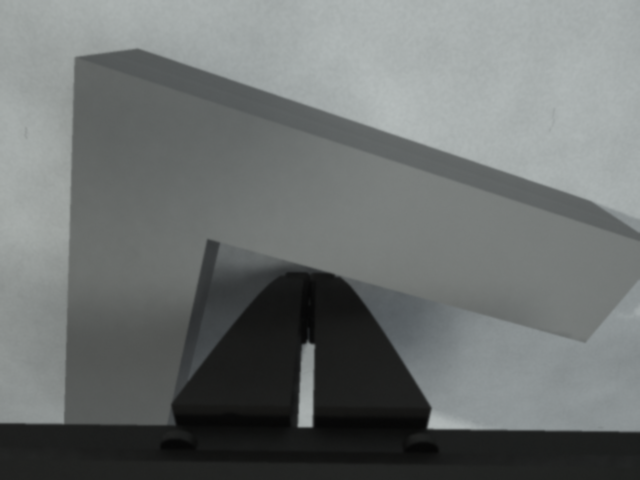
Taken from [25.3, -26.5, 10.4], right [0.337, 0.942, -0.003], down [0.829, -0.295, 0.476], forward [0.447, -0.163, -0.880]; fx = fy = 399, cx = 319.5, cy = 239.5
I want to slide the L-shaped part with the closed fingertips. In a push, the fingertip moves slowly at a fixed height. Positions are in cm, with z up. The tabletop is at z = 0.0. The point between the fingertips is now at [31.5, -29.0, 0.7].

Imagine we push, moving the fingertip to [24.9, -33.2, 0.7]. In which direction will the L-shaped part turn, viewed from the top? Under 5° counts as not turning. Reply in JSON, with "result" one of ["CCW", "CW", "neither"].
{"result": "neither"}

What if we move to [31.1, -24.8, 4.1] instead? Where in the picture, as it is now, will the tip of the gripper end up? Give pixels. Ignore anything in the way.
[502, 306]
